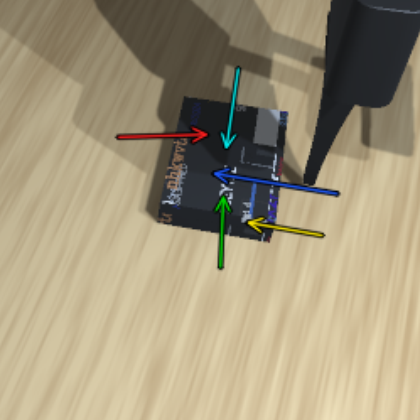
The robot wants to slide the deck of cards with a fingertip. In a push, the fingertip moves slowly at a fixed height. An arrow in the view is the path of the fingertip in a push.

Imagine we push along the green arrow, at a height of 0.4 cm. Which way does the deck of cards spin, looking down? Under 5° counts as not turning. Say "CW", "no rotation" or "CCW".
no rotation
